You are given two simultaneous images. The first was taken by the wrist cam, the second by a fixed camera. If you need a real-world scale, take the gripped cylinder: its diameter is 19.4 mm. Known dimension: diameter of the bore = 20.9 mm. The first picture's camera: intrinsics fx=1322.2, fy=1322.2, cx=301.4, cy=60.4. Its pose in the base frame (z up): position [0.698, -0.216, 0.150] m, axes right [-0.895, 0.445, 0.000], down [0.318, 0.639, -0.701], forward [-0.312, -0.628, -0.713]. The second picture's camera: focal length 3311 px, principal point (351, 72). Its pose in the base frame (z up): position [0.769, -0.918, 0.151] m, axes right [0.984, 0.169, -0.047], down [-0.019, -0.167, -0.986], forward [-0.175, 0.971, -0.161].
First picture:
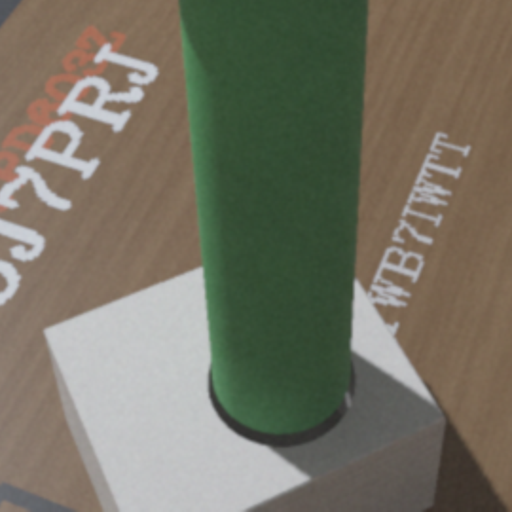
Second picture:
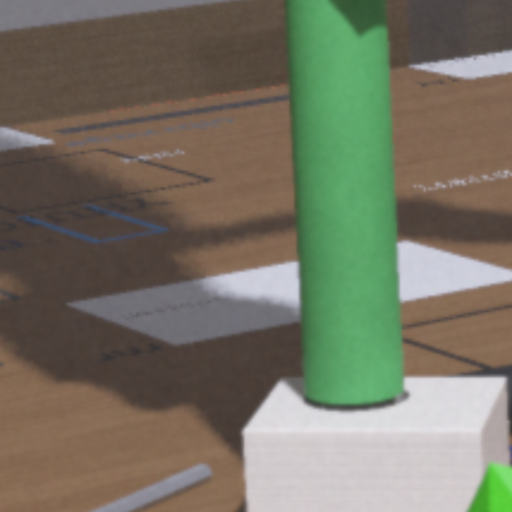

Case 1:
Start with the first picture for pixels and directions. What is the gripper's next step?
It's lined up and straight, so push it straight in.
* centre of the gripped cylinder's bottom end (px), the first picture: (281, 371)
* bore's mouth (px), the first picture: (281, 379)
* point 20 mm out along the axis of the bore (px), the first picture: (279, 297)
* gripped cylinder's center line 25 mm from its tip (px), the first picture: (279, 265)
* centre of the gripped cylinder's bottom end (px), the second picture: (354, 390)
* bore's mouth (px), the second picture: (356, 397)
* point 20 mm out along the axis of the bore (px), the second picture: (351, 296)
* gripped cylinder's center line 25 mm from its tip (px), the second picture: (348, 264)
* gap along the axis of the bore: 1.4 mm
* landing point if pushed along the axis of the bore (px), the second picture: (354, 397)
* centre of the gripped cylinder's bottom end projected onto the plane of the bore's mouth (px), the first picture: (281, 376)
